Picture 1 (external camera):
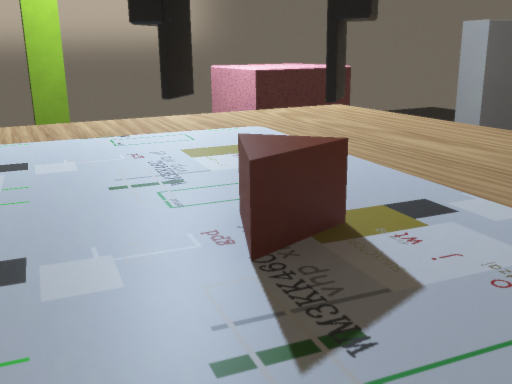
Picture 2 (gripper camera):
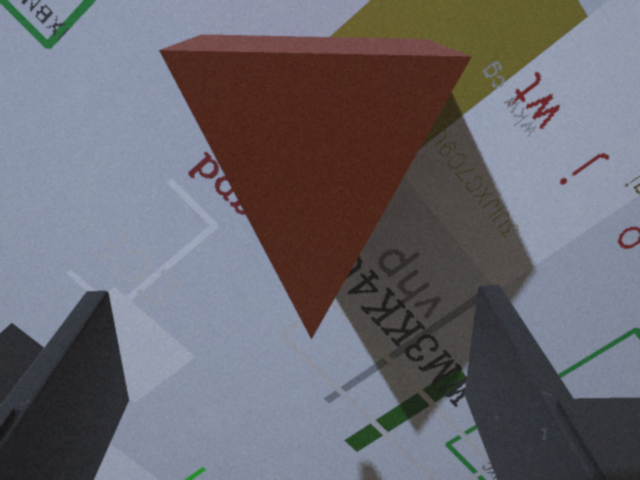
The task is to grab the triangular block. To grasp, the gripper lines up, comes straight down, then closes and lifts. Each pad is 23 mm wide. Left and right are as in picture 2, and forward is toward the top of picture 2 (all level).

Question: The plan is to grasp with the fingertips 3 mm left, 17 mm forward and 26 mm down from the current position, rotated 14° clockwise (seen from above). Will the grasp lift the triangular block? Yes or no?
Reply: Yes
